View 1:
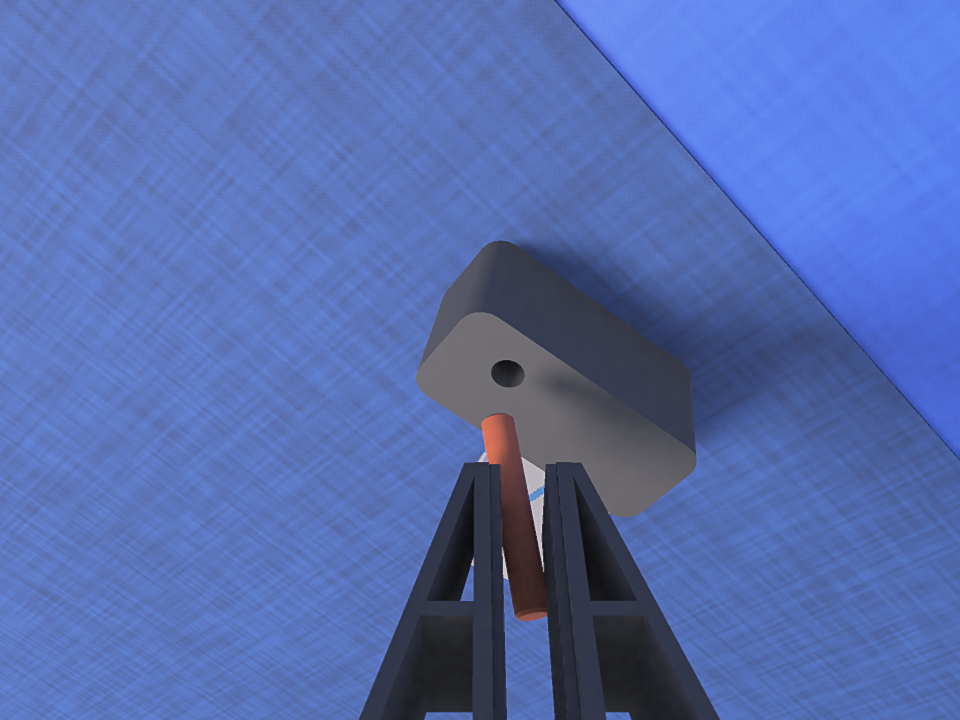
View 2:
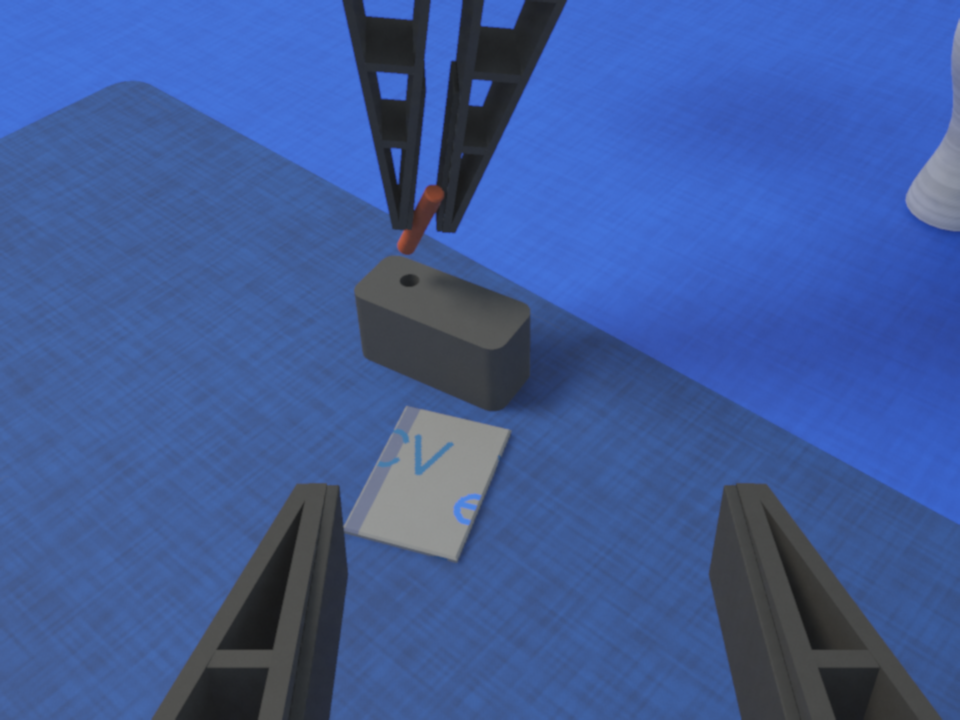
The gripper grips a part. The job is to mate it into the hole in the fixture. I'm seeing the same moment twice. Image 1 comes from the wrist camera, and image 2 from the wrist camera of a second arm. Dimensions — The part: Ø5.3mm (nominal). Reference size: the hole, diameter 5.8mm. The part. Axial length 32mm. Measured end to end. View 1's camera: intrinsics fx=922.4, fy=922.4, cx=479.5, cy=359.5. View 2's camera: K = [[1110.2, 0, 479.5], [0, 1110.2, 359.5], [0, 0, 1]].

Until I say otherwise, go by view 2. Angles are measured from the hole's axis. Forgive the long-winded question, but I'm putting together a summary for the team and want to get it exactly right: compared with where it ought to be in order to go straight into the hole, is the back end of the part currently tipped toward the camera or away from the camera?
Toward

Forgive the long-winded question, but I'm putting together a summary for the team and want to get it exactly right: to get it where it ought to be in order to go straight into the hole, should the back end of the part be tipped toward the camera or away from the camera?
Away

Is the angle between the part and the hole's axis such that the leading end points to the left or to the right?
Left

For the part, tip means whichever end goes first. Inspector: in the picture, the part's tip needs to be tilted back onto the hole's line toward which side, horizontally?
Right

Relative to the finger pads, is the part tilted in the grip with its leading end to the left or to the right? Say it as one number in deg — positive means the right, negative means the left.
-9

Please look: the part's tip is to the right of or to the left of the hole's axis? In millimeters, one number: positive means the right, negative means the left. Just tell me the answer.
-0.2

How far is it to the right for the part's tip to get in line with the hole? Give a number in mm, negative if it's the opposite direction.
0.2

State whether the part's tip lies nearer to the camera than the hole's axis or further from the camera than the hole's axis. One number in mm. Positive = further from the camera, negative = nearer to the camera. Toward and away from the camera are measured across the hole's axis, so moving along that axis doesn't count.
0.0
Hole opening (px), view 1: (507, 373)
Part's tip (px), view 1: (497, 419)
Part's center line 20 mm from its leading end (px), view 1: (519, 538)
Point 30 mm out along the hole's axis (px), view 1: (481, 497)
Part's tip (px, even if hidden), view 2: (406, 247)
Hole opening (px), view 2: (409, 280)
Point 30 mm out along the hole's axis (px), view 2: (402, 195)
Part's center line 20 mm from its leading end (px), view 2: (423, 213)
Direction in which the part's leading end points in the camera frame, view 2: [-0.29, 0.36, 0.89]
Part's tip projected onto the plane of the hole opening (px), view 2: (409, 280)
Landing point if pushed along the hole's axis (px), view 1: (506, 373)
